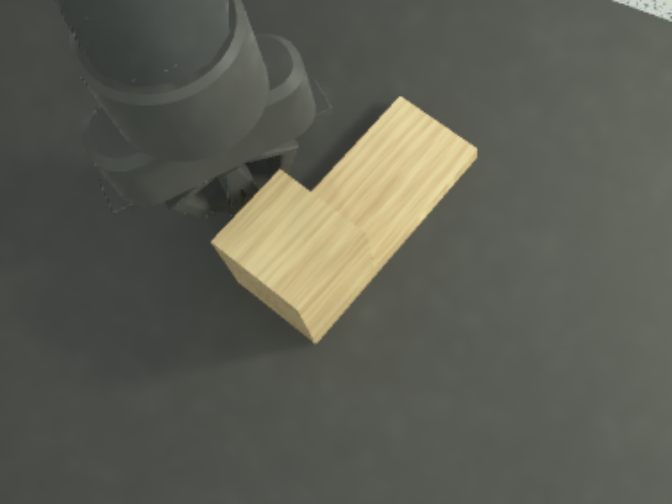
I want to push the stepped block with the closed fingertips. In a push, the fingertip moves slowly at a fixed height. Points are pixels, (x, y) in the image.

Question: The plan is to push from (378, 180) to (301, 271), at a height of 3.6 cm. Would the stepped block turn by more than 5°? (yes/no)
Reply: yes
